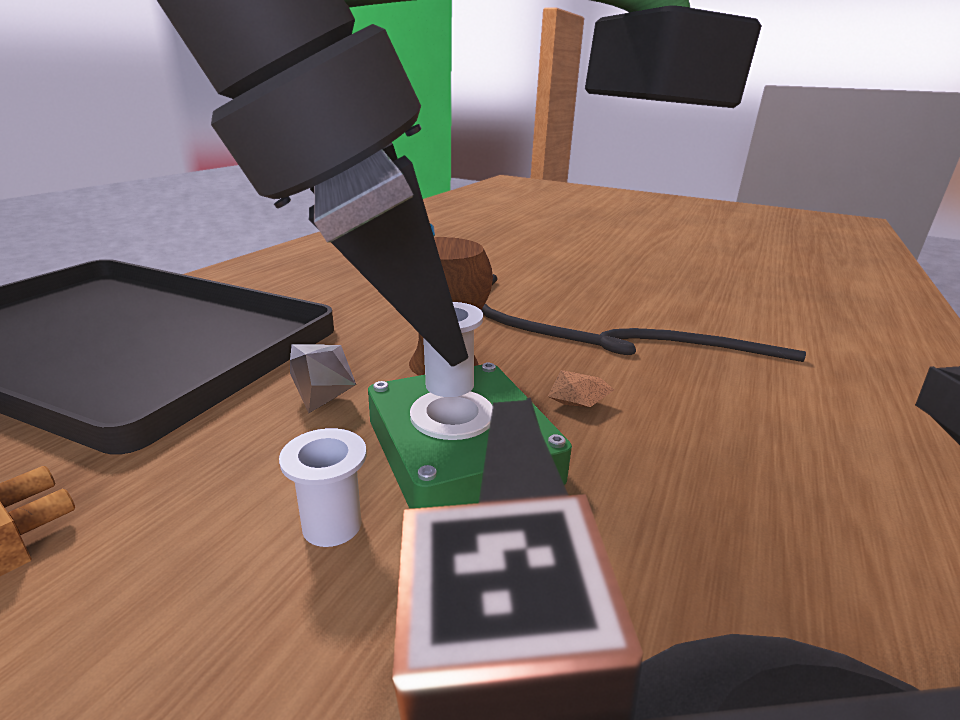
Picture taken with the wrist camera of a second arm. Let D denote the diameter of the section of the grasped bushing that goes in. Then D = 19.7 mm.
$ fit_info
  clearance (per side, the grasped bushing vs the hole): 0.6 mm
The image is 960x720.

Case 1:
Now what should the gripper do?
Shift the grasped bushing 1.1 mm right and 8.2 mm closer to the camera. Then push it straight in.
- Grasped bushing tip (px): [450, 384]
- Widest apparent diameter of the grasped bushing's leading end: 48 px
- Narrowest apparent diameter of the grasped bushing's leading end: 24 px
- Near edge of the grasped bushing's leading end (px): [449, 397]
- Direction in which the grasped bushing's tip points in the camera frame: [0.00, 0.88, 0.47]
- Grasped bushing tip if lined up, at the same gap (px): [452, 394]
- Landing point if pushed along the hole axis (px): [449, 399]
